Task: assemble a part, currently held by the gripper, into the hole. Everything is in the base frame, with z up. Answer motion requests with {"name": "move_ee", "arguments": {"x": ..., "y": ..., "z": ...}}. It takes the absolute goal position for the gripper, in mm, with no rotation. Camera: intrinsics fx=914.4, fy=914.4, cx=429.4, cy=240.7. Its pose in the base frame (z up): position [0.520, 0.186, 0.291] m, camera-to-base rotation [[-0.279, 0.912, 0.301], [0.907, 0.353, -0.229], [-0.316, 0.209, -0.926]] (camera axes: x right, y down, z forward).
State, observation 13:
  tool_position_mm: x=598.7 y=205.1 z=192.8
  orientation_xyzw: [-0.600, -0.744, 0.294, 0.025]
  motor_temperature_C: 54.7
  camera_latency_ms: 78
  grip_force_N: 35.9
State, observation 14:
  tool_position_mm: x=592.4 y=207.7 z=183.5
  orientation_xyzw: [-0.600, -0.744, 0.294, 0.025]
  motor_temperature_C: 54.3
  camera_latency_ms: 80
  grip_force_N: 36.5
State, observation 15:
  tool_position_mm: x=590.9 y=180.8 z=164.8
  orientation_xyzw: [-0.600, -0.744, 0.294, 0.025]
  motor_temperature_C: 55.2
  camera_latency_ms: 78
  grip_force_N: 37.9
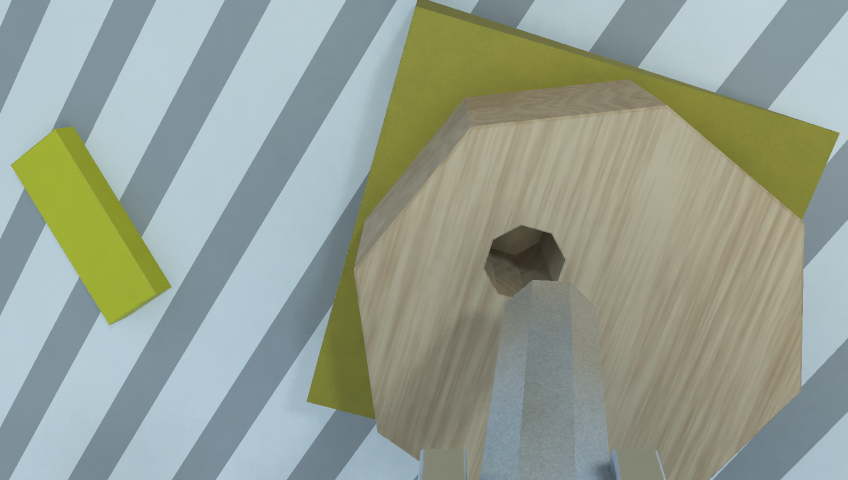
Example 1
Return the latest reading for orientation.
[-0.600, -0.744, 0.294, 0.025]

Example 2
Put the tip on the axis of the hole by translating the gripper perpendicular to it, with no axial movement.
{"name": "move_ee", "arguments": {"x": 592.7, "y": 180.0, "z": 165.1}}

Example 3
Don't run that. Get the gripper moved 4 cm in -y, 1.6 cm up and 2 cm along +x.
{"name": "move_ee", "arguments": {"x": 610.9, "y": 140.8, "z": 180.8}}
